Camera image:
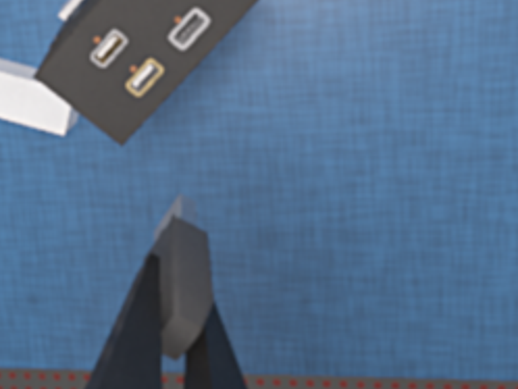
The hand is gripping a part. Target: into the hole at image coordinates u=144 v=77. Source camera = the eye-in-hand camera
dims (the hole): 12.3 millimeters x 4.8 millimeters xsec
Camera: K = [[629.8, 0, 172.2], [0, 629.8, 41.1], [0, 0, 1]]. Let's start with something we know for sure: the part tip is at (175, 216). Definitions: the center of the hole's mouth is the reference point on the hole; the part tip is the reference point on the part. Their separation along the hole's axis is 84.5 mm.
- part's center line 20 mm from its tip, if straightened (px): (176, 270)
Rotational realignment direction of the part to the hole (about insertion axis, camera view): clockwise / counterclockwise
clockwise
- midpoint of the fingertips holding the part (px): (172, 273)
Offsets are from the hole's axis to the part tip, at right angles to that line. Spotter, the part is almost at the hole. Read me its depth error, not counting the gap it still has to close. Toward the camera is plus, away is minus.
-3.3 mm
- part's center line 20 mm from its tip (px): (175, 270)
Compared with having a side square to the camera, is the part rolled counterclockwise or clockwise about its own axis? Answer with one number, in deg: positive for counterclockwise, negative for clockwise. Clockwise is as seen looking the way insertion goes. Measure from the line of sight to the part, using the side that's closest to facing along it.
-32
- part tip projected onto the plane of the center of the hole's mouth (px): (171, 87)
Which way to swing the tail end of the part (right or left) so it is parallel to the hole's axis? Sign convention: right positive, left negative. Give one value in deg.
1
